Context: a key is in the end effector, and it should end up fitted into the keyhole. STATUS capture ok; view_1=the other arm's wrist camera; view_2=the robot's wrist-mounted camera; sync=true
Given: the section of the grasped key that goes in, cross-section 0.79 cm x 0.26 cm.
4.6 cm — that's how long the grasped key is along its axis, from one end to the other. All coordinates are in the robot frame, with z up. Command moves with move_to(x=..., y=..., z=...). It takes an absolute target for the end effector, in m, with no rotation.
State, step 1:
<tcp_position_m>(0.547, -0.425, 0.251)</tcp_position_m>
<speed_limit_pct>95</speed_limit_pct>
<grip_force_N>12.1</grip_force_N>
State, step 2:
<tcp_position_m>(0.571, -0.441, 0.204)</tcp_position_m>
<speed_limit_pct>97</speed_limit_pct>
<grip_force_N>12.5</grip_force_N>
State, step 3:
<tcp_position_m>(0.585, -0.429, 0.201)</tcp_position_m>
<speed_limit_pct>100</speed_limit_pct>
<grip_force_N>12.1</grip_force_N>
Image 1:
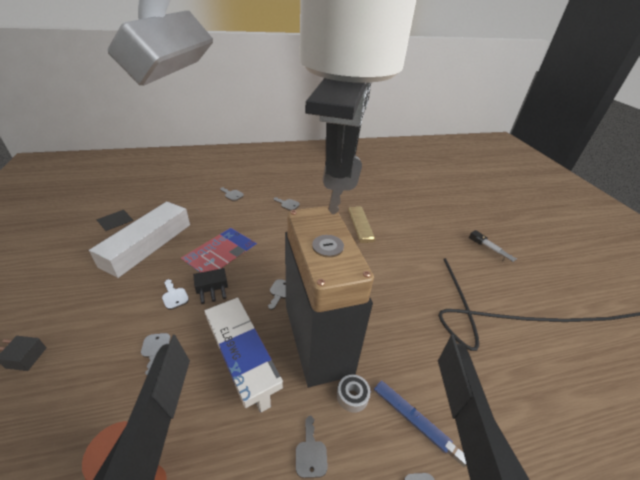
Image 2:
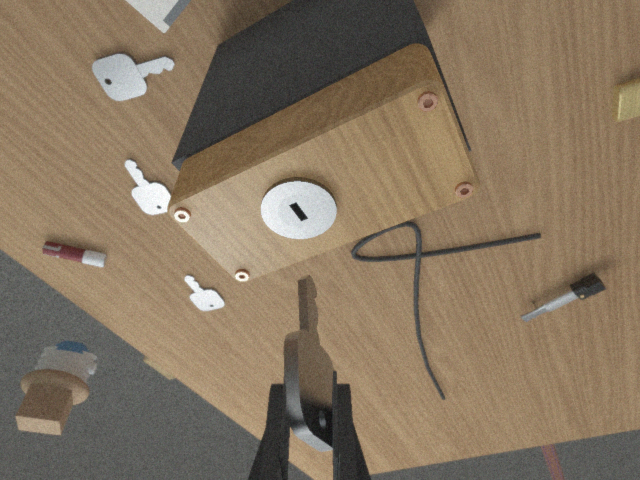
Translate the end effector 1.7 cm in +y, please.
move_to(x=0.585, y=-0.412, z=0.201)

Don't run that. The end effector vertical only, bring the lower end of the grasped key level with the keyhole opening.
move_to(x=0.585, y=-0.429, z=0.173)

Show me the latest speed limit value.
100%
